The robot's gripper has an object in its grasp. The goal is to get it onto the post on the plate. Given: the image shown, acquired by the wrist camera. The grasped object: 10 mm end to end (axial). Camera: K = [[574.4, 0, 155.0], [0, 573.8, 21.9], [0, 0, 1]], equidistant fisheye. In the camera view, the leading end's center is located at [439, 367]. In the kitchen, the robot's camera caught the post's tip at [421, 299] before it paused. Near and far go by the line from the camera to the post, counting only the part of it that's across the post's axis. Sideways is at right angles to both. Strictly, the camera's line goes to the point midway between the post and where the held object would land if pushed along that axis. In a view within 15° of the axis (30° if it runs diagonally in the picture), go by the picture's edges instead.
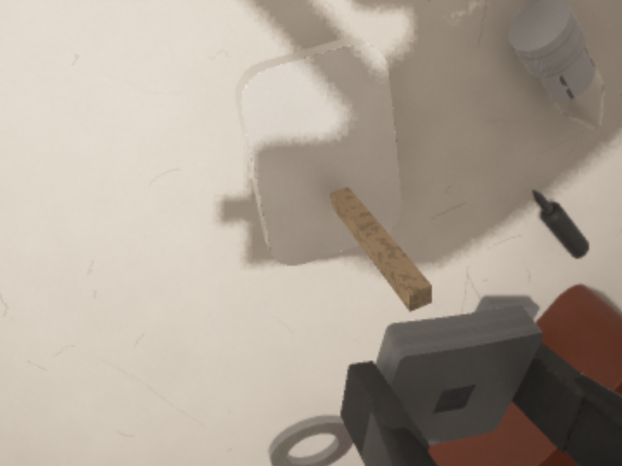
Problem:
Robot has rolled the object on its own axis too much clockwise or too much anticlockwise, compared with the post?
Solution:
clockwise

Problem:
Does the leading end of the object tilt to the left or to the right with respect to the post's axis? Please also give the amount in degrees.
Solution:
7.7° right

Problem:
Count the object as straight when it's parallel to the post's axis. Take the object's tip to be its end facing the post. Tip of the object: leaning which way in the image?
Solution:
Right

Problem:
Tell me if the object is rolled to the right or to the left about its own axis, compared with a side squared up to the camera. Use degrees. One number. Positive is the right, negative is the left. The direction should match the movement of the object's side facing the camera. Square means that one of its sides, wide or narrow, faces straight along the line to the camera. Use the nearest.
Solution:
30.9

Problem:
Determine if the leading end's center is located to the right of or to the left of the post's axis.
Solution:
Left

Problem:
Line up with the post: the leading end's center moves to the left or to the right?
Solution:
Right

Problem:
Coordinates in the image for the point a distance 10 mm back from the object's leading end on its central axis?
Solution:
[453, 399]

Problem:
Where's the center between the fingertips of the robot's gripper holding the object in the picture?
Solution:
[438, 373]

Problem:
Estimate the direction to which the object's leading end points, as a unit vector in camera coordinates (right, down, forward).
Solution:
[0.06, -0.22, 0.97]

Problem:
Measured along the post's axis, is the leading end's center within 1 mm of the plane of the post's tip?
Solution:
No

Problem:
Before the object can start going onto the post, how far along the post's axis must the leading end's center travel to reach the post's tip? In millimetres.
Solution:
22.6 mm

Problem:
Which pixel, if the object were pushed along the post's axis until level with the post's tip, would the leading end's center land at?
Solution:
[399, 311]

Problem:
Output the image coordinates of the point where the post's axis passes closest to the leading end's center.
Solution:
[464, 353]

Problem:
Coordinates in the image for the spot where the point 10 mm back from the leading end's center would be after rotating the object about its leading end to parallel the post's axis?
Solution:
[460, 396]
